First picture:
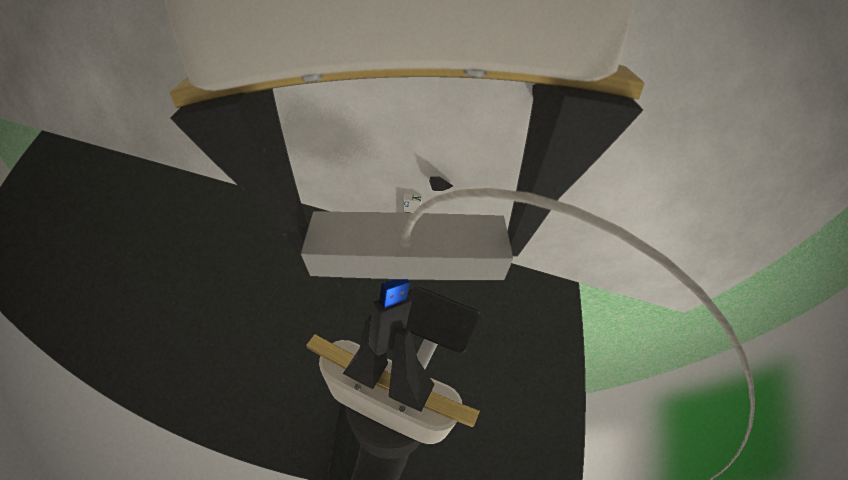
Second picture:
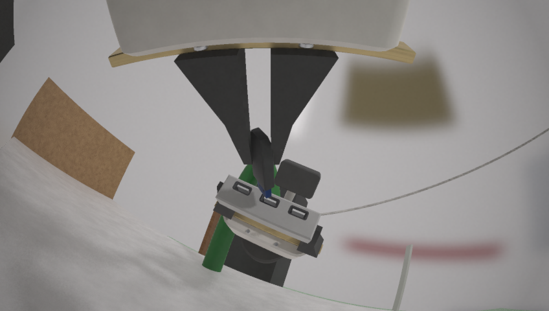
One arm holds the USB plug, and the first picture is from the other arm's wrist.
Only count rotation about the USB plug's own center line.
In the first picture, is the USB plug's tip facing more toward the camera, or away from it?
toward
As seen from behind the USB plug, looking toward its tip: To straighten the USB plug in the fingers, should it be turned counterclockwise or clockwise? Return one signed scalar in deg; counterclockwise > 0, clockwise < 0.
-31
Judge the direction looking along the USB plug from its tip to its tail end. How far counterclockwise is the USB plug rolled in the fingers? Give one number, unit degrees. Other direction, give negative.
-31
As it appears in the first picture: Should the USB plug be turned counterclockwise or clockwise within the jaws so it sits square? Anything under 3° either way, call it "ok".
counterclockwise
